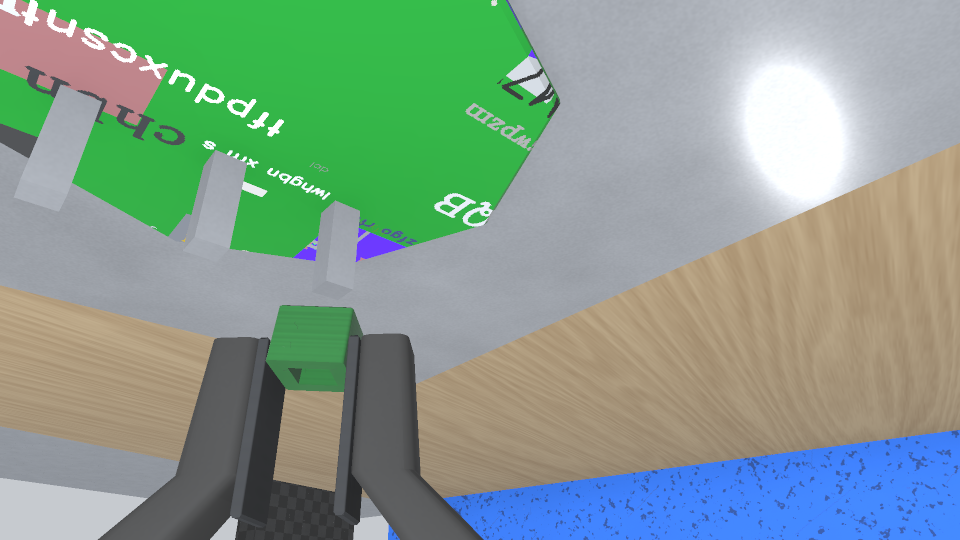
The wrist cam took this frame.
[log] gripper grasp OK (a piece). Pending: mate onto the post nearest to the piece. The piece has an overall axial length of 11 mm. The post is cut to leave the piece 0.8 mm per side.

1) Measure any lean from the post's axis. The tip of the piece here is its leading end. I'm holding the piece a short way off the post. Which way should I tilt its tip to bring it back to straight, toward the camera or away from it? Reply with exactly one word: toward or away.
toward
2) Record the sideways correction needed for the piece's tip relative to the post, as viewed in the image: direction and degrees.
Left, 5°
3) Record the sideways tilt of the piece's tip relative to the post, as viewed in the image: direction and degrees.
Right, 5°
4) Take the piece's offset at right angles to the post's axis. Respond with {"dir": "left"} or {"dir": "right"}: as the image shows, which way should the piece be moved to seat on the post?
{"dir": "right"}
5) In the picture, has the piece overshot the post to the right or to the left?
It has overshot to the left.
